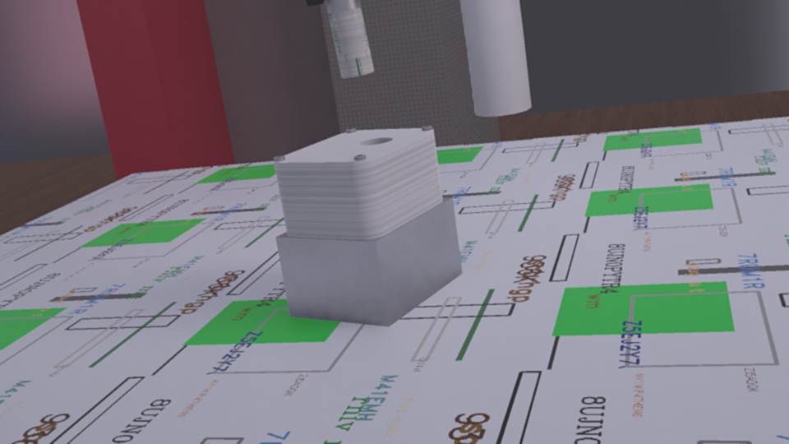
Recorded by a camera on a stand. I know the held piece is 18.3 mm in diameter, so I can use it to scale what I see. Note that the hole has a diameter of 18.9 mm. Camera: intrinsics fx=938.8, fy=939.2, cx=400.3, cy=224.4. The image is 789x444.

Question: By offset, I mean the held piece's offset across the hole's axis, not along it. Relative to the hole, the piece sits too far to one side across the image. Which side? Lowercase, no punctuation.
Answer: left
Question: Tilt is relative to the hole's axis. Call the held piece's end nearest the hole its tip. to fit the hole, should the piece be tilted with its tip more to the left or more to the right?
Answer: left
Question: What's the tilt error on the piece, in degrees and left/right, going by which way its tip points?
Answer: 3° right
